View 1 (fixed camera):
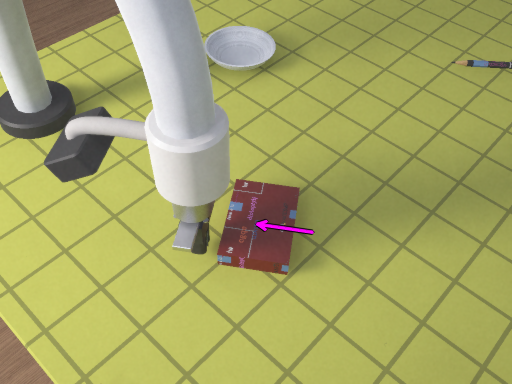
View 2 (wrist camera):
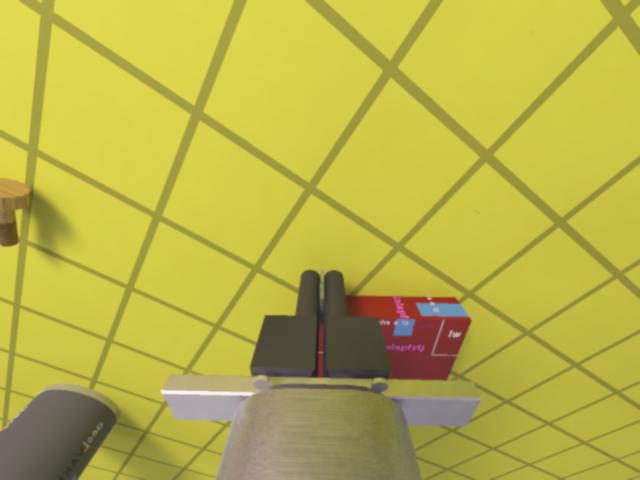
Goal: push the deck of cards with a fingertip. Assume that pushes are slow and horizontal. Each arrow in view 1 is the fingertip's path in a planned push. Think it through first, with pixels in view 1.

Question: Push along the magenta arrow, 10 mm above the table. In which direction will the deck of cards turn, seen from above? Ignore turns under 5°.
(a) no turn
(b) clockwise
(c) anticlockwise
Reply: Center of mass: [260, 224]
Path: [312, 232] to [257, 224]
Looking along the push, its line passes 1 mm left of the center of mass.
That leaves almost no lever to turn it.
Answer: a
